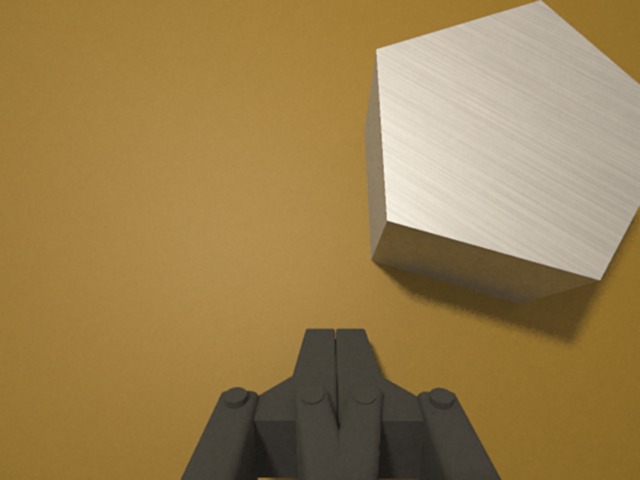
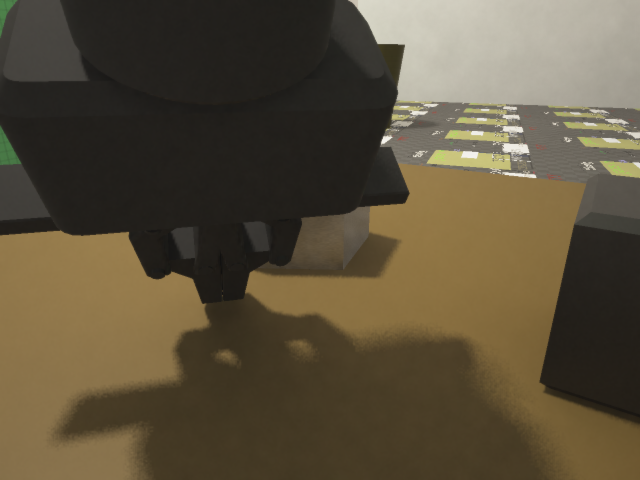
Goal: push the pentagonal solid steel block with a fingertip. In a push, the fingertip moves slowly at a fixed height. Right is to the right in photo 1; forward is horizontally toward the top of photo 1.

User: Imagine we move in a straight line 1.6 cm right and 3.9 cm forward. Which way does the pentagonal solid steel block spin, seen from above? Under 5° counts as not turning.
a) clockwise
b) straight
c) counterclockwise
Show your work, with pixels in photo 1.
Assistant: The push goes from (335, 351) to (387, 217).
In photo 1, it goes mostly up.
The center of mass is at (486, 162). Projected to the push's height, it's at (471, 181).
The push's line passes left of the center of mass.
Pushing up, left of the center of mass, turns it clockwise.
Answer: a
